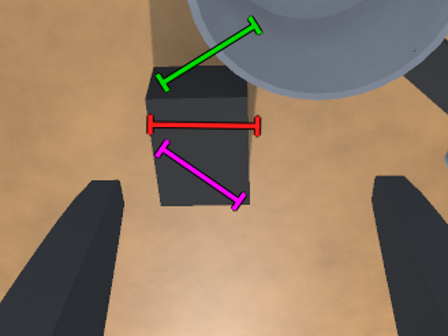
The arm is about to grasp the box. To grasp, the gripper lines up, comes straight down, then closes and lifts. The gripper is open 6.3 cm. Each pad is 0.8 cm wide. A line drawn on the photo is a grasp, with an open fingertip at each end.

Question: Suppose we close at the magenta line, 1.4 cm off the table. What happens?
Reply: A finger hits the box on the way in.
